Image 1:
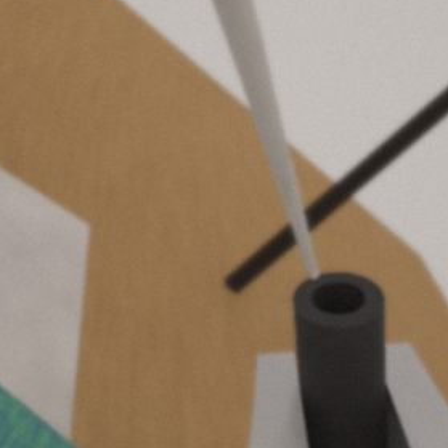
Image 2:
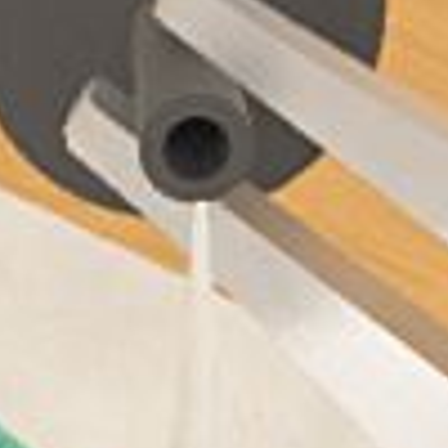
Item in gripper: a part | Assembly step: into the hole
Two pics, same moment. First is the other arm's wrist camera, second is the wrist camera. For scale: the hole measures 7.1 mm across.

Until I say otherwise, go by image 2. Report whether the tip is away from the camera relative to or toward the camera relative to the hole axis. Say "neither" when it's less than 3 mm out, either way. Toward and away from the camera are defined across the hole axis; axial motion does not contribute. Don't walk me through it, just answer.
Away
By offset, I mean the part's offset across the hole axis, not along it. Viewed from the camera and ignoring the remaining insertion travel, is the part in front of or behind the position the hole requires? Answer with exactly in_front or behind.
behind
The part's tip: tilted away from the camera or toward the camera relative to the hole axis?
Toward
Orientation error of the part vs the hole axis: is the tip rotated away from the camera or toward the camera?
Toward
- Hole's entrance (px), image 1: x=338, y=297
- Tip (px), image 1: x=314, y=275
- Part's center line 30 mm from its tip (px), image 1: x=249, y=57
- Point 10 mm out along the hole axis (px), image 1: x=335, y=231
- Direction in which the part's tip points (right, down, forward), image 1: [0.27, 0.87, 0.41]
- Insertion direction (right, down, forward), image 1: [0.08, 0.94, 0.34]
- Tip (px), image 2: x=200, y=205
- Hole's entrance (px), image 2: x=196, y=149
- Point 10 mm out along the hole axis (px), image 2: x=200, y=177
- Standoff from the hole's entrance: 5.6 mm
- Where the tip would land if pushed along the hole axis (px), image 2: x=198, y=188
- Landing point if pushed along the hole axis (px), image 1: x=316, y=313
